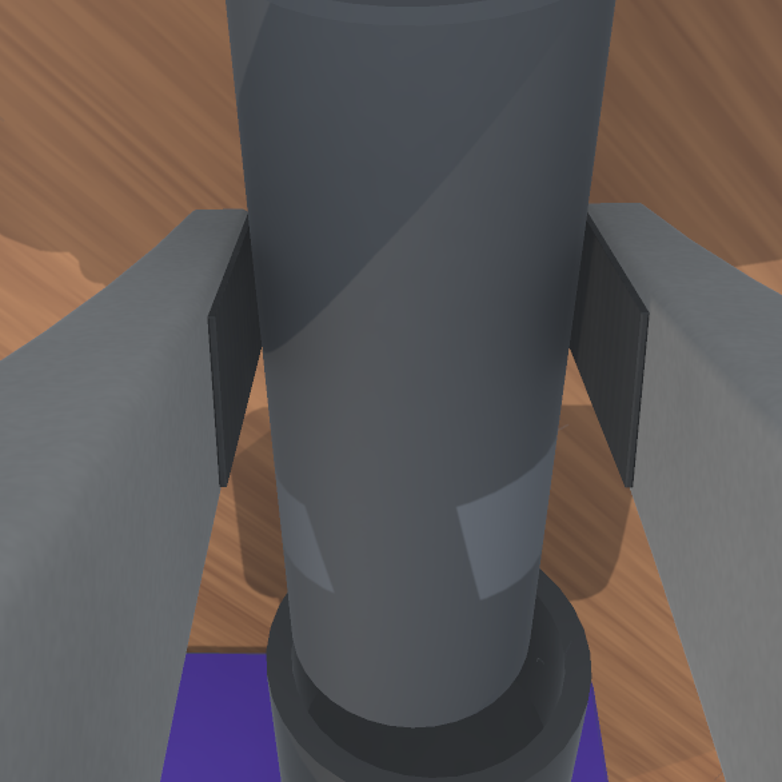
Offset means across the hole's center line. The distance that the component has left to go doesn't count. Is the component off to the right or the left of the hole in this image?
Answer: The left
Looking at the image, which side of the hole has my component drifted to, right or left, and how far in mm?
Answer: Left, 2.4 mm
